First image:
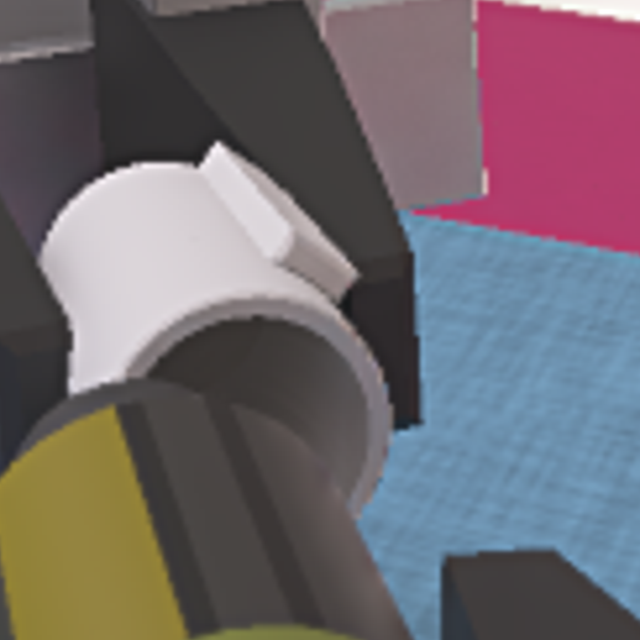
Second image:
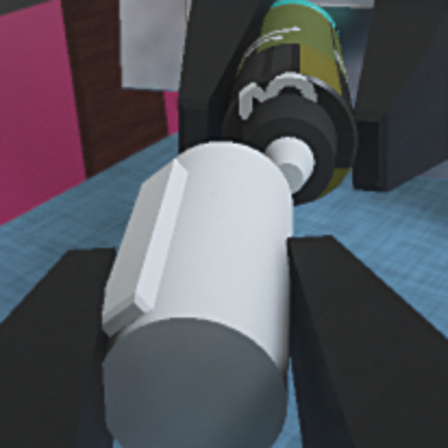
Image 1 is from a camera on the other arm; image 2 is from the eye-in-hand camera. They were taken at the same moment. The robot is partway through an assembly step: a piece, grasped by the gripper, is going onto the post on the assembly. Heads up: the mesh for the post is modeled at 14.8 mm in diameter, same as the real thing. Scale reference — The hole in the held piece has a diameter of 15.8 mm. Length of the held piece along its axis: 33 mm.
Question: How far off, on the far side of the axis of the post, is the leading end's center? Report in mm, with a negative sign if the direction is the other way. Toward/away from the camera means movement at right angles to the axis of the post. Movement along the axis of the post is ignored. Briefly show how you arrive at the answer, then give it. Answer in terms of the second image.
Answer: The second image: leading end at (224, 202), post at (287, 178)
The first image: leading end at (246, 440), post at (108, 432)
Let g be the gap along the axis, d the offset away from the second image's camera, and s the offset to the right in the second image
s ≈ -8.2 mm
In the second image it looks 3.6 mm out along the axis: 0.38 g + 0.92 d + 0.08 s = 3.6
In the first image it looks -3.2 mm out along the axis: 0.52 g - 0.85 d + 0.07 s = -3.2
Solving: g = 1.5 mm, d = 4.0 mm
Final answer: +4.0

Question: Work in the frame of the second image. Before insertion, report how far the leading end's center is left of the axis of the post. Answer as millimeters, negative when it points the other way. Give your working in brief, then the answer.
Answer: Leading end at (224, 202), post at (287, 178)
Gap along the axis ≈ 1.5 mm
Pushed straight on, it lands at (225, 197)
Its miss has a component of 59.2 px left
Scale that way ≈ 7.26 px/mm
Offset = 59.2 / 7.26 = 8.2 mm
Final answer: +8.2

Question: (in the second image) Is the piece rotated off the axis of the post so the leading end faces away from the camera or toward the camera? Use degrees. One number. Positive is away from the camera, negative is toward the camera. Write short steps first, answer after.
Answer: If it were straight, the piece would be seen about 25° from end-on
It's seen about 33° from end-on
Its rear end leans 33 - 25 = 8° away from the camera, so its leading end points toward the camera
Final answer: -8
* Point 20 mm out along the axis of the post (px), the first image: (63, 282)
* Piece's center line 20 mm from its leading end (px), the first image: (187, 334)
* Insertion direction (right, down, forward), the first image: [0.24, 0.24, -0.94]
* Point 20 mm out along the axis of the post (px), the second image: (284, 249)
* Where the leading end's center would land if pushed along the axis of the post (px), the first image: (252, 454)
